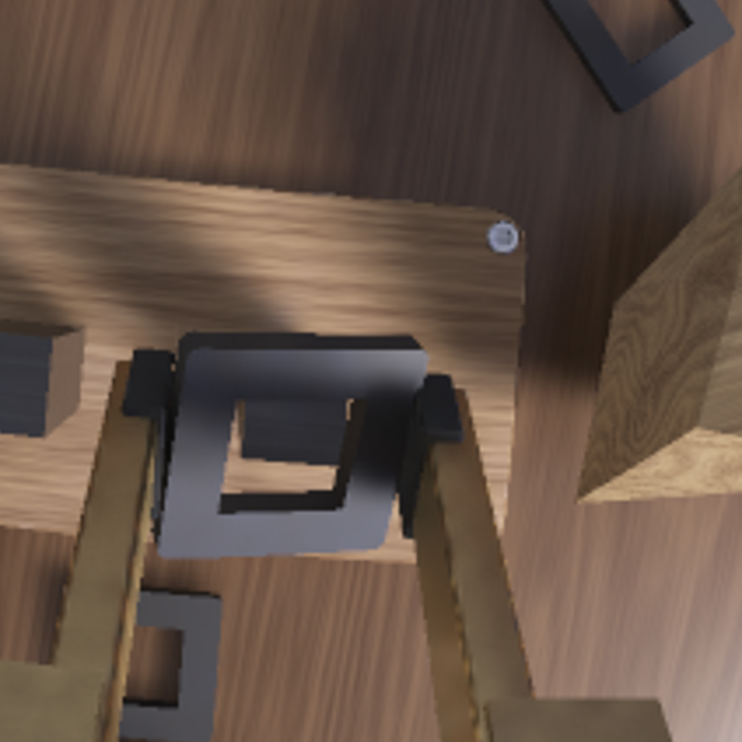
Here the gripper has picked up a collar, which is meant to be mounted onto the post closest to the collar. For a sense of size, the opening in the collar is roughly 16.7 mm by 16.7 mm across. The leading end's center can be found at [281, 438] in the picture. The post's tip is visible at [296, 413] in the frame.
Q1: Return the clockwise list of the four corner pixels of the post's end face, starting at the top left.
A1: [249, 358], [351, 367], [342, 467], [240, 459]
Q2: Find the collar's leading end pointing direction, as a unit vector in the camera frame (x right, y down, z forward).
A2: [-0.28, -0.29, 0.91]
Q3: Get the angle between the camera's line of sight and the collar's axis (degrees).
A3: 37
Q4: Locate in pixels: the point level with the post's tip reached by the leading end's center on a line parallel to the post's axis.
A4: [272, 411]
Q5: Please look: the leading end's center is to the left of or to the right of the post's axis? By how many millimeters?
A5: 3.6 mm left
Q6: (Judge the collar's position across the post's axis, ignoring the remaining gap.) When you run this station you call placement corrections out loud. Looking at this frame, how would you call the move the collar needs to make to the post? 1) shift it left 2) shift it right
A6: 2
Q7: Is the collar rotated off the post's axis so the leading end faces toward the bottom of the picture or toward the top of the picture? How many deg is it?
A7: Unclear from this view: somewhere between 39° up and 11° up. I'd look again from closer, or from another side.
